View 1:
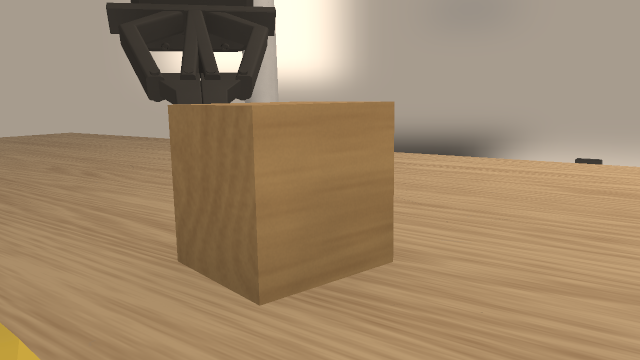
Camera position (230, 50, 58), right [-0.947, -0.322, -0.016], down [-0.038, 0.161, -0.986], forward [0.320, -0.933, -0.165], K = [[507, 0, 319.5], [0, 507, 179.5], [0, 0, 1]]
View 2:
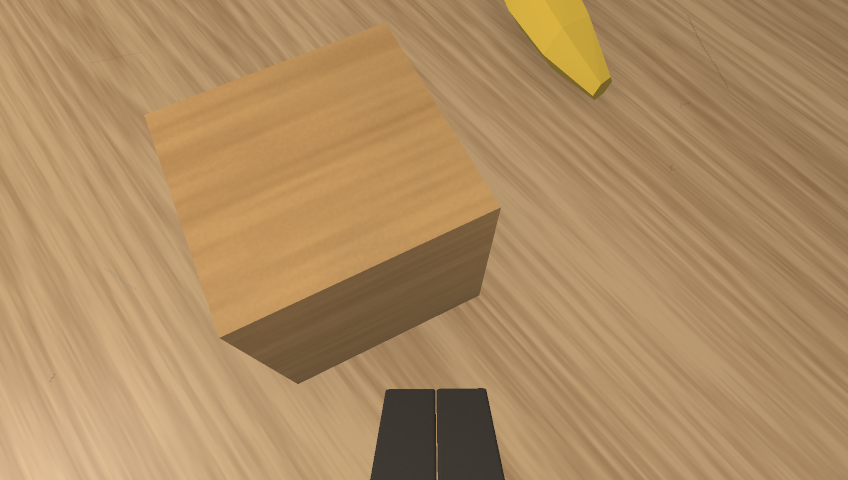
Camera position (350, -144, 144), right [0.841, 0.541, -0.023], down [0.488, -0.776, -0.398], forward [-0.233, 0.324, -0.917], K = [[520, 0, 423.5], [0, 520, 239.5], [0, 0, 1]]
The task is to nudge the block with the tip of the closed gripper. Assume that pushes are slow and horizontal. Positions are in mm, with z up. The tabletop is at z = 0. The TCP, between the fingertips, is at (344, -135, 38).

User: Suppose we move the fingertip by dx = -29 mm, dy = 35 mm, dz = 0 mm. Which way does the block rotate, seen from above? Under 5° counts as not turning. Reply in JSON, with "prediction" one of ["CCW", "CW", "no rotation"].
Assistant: {"prediction": "CCW"}
